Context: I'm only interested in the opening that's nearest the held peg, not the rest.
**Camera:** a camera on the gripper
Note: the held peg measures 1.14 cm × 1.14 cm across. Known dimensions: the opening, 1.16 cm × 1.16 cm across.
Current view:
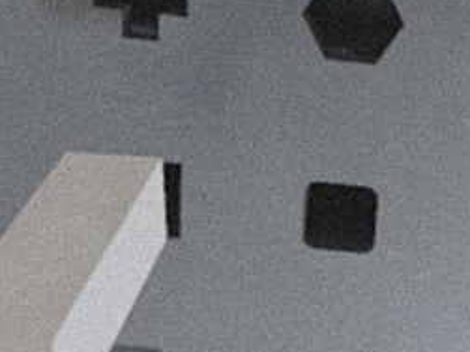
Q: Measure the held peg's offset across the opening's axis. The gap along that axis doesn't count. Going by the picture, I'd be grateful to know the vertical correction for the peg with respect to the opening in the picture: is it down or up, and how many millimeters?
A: Down, 9 mm
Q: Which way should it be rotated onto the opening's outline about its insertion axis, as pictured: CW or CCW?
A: CW
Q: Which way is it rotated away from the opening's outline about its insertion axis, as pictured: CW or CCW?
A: CCW
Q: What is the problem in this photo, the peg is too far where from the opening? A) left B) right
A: B
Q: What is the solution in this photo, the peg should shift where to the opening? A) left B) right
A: A
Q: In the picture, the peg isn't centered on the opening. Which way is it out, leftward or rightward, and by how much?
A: Rightward, 5 mm
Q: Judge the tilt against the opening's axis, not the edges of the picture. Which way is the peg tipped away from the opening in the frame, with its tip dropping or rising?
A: rising
